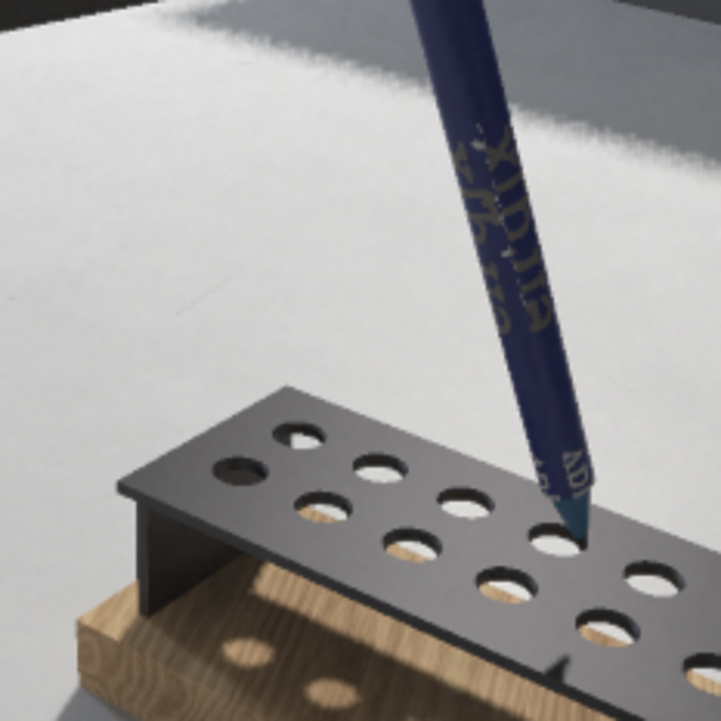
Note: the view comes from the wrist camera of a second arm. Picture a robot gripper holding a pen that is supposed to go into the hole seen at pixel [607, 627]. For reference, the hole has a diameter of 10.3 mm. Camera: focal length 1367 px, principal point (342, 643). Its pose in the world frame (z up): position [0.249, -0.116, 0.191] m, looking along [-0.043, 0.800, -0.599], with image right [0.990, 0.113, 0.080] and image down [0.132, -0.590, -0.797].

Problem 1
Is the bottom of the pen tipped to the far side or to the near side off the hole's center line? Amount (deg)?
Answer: far side, 10.5°
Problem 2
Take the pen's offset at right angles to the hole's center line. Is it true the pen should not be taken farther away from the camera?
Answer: Yes
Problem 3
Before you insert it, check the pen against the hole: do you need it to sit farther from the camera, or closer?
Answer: Closer
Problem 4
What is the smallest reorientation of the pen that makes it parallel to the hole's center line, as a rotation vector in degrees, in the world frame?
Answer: [-7, 22, 0]
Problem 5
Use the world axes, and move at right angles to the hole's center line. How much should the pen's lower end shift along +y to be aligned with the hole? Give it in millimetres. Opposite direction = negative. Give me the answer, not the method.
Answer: -4.4
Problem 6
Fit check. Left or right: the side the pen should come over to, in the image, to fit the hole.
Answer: Right
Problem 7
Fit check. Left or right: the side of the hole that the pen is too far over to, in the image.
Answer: Left
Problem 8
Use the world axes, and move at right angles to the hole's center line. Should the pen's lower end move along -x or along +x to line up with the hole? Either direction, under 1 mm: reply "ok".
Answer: +x
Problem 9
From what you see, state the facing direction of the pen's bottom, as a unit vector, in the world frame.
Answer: [0.37, 0.11, -0.92]
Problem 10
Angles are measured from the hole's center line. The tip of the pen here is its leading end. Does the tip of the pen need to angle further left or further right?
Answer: Further left
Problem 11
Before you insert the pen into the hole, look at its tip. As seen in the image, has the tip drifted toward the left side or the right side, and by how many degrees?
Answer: The right side, 20.2 degrees
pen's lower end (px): (584, 549)
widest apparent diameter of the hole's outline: 58 px
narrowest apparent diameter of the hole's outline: 32 px
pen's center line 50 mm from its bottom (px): (521, 299)
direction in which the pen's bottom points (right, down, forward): [0.30, 0.72, 0.63]
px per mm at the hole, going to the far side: 3.2
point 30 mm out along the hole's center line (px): (643, 481)
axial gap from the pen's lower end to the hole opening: 12.9 mm
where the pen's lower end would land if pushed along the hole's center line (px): (571, 608)
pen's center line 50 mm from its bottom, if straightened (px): (645, 275)
